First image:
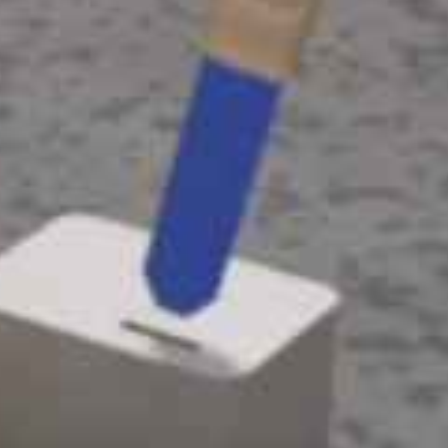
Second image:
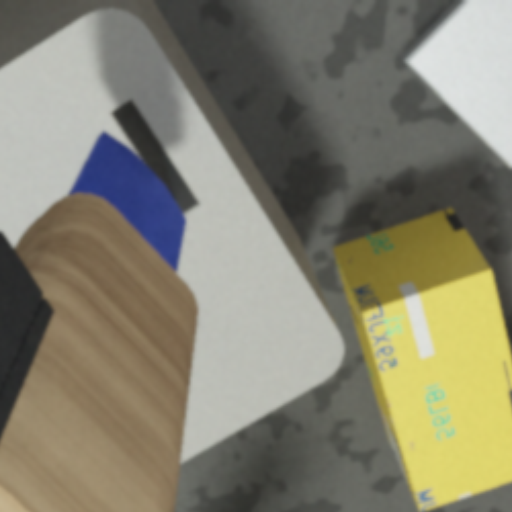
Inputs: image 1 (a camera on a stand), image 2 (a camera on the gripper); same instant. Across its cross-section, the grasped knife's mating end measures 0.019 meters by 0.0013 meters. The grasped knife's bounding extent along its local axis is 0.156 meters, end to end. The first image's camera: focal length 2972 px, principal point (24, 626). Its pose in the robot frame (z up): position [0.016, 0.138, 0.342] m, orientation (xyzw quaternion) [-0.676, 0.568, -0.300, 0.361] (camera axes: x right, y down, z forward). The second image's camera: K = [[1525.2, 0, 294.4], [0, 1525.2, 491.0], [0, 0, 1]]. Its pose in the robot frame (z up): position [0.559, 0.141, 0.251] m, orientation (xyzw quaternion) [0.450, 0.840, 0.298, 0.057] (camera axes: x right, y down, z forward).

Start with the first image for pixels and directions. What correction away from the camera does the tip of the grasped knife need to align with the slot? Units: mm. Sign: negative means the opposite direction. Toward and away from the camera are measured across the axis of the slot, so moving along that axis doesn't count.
-0.2
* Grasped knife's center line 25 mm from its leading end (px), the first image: (197, 222)
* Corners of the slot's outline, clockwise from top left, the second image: (110, 113), (131, 100), (199, 204), (179, 216)
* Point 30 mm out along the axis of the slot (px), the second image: (175, 234)
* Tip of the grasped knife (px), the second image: (146, 167)
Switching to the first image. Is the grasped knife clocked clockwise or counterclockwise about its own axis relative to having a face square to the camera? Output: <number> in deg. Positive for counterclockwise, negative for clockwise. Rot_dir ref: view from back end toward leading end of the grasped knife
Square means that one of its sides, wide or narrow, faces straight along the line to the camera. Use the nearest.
-12.3
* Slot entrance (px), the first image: (160, 335)
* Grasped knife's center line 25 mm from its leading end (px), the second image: (135, 202)
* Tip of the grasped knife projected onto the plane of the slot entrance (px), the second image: (143, 154)
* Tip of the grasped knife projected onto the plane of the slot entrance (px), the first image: (170, 334)
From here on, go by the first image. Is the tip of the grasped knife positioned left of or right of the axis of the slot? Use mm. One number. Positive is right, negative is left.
2.4
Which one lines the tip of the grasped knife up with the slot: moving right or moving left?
Left
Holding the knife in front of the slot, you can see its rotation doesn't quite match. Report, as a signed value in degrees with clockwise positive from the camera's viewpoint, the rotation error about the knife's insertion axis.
-11.4 degrees
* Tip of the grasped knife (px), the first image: (171, 312)
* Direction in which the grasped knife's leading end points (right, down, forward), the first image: [-0.21, 0.75, 0.62]
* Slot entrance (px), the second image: (156, 159)
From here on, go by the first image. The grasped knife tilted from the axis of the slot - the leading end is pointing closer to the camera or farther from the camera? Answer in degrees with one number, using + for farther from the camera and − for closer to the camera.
5.0
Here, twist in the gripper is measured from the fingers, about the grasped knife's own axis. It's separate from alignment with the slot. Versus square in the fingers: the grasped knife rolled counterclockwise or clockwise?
Counterclockwise
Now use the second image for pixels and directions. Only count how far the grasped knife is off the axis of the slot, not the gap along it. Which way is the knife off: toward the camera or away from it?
Toward the camera, 1.4 mm.
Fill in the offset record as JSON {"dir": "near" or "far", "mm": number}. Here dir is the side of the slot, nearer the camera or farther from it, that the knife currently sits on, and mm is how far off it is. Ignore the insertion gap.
{"dir": "near", "mm": 1.4}
